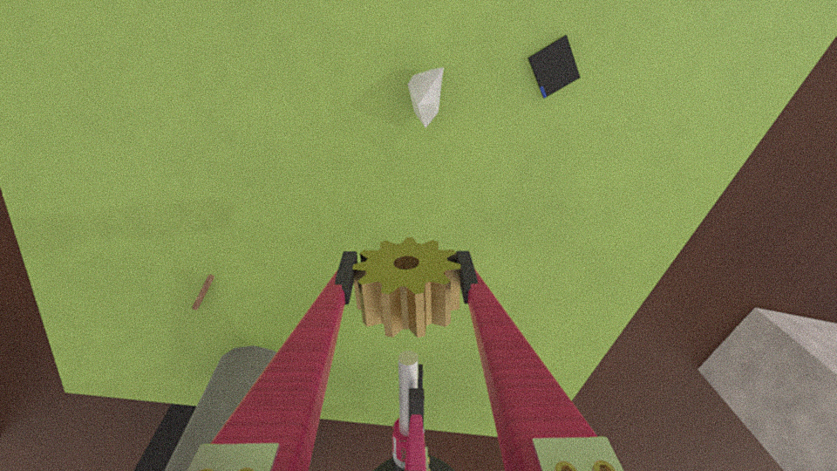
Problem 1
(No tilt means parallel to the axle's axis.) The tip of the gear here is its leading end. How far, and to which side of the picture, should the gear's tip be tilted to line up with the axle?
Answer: 3° to the left
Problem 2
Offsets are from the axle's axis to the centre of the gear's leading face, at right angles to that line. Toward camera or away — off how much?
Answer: 4.0 mm away from the camera.
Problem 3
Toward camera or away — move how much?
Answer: 4.0 mm toward the camera.
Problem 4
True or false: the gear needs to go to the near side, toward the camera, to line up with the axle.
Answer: True
